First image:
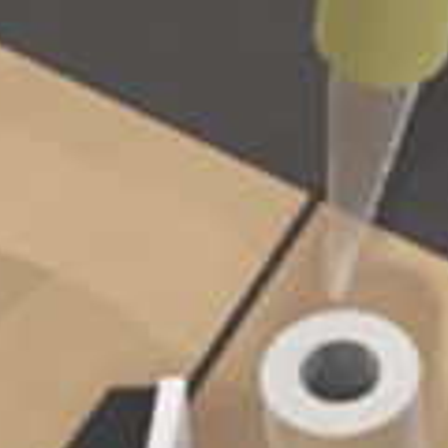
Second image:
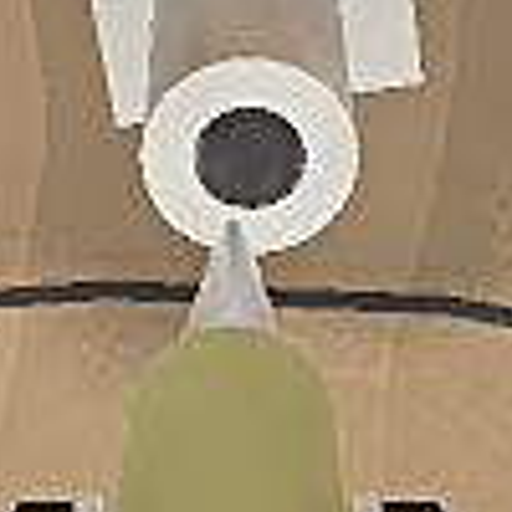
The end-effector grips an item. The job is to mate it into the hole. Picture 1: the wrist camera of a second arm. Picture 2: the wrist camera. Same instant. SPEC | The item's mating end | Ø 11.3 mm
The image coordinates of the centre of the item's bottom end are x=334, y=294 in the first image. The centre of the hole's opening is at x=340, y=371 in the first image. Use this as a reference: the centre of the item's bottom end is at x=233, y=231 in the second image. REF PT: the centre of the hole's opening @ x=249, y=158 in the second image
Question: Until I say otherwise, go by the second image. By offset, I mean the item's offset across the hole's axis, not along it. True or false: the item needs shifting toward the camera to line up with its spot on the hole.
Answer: True
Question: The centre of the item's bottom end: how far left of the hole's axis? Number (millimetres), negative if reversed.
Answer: 1.7
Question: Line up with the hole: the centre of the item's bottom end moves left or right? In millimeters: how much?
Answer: right, 1.7 mm
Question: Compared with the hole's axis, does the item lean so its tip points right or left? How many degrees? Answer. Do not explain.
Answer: 0 degrees
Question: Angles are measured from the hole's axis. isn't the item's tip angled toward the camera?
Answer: no
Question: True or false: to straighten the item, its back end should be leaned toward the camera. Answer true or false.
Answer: false
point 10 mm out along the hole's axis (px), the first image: x=335, y=324
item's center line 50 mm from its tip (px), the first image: x=383, y=33
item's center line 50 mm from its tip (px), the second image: x=230, y=426
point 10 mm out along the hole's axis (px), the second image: x=250, y=203
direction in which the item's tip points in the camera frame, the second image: [0.01, -0.32, 0.95]
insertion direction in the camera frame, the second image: [0.00, -0.50, 0.87]
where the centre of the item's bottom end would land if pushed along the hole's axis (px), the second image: x=232, y=167
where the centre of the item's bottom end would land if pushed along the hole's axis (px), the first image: x=340, y=360
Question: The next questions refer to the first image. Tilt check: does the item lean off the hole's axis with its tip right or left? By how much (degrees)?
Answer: left, 9 degrees
